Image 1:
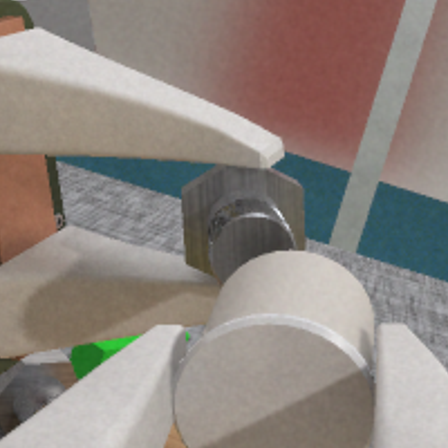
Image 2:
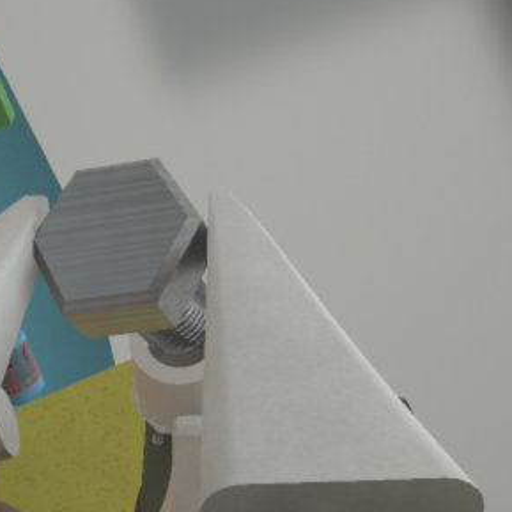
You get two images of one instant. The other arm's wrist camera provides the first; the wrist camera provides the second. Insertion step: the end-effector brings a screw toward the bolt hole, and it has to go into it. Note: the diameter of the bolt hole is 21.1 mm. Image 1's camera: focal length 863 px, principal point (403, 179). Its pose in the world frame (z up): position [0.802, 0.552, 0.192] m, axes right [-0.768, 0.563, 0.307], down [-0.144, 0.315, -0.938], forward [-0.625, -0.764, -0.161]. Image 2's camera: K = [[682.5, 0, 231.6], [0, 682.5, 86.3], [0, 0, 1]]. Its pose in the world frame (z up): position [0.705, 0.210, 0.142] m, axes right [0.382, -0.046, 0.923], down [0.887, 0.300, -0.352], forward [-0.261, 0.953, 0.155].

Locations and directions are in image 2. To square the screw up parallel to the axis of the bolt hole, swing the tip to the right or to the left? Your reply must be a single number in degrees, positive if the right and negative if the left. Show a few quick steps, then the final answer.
Tip at (177, 314)
50 mm back along its center line: (111, 229)
If it were straight, that would be at (164, 176)
The difference has a component of 56.2 px to the left
At about 5.02 px/mm, that's 56.2 / 5.02 = 11.2 mm
Its tail end leans asin(11.2 / 50) = 13° that way, so its tip points to the right
Answer: -13
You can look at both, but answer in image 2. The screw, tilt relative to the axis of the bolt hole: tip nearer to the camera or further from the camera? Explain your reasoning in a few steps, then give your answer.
Tip at (177, 314)
50 mm back along its center line: (111, 229)
If it were straight, that would be at (164, 176)
The difference has a component of 38.6 px nearer to the camera
At about 3.72 px/mm, that's 38.6 / 3.72 = 10.4 mm
Its tail end leans asin(10.4 / 50) = 12° that way, so its tip points further from the camera
Answer: further
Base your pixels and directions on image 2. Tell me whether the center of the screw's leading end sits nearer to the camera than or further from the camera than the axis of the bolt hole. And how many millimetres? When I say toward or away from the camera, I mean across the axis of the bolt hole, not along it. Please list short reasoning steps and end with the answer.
Image 2: tip at (177, 314), bolt hole at (181, 333)
Image 1: tip at (254, 256), bolt hole at (294, 323)
Let g be the gap along the axis, d the offset away from image 2's camera, and s the offset to the right in image 2
s ≈ -0.6 mm
In image 2 it looks 4.6 mm out along the axis: 0.53 g + 0.85 d = 4.6
In image 1 it looks -11.9 mm across the axis (right is positive): 0.99 d - 0.13 s = -11.9
Solving: g = 28.1 mm, d = -12.1 mm
Answer: nearer, 12.1 mm
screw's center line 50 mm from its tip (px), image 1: (241, 215)
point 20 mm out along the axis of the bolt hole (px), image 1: (305, 275)
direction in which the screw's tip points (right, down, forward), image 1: [0.24, 0.14, -0.96]
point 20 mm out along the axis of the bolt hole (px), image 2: (177, 293)
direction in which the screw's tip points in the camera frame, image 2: [0.20, 0.60, 0.78]
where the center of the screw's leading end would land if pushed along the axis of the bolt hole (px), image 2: (183, 372)
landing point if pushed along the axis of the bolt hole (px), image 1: (231, 319)
